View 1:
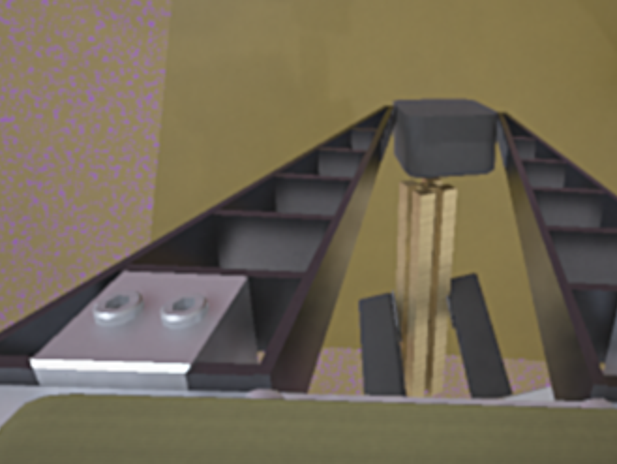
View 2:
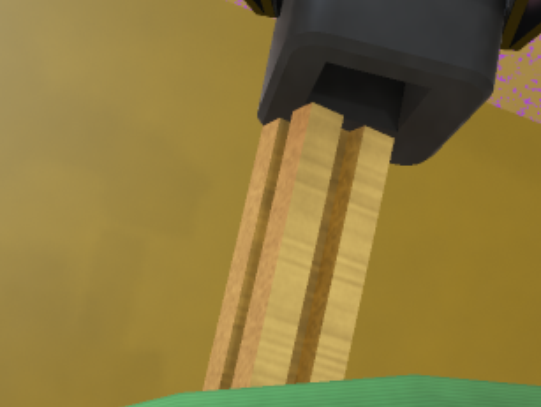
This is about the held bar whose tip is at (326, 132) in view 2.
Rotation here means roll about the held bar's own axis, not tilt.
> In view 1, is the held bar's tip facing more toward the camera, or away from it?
toward
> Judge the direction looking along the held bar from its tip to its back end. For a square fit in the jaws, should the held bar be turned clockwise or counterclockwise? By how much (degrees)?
clockwise, 26°
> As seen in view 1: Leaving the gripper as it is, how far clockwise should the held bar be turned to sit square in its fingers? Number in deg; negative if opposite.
26
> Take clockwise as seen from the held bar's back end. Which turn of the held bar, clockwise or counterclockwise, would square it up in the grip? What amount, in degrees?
counterclockwise, 26°
